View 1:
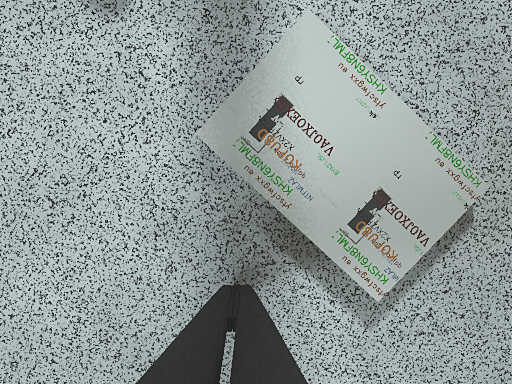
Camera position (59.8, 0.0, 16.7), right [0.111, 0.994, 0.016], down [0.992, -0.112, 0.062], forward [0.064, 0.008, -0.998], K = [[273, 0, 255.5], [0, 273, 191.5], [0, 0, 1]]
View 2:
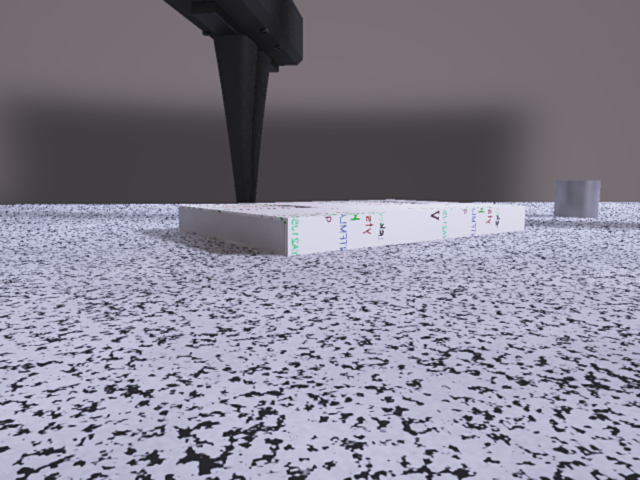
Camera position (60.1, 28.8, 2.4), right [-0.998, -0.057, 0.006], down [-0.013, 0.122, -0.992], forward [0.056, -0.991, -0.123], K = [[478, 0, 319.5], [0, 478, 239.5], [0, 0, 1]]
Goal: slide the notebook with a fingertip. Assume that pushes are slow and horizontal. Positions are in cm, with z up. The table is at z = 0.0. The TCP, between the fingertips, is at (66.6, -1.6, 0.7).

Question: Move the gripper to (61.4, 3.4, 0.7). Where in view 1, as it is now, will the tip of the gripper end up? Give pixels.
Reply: (310, 195)

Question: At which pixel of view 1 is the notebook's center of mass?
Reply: (341, 161)

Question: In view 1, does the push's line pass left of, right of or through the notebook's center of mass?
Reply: Through it

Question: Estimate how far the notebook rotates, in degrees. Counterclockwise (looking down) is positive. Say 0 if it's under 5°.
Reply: 0

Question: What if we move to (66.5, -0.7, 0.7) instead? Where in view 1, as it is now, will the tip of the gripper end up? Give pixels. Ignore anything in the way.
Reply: (252, 286)
